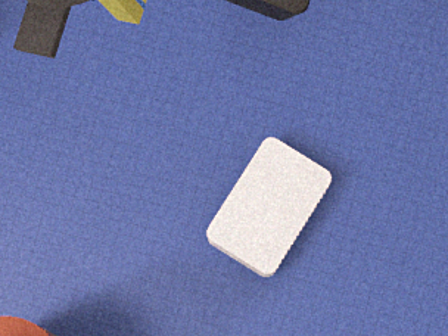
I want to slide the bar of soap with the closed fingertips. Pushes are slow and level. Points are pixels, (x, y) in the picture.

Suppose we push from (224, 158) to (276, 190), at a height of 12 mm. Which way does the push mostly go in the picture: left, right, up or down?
right

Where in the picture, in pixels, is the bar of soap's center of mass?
(268, 207)

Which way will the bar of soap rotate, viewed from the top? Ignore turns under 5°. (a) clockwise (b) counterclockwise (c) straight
a
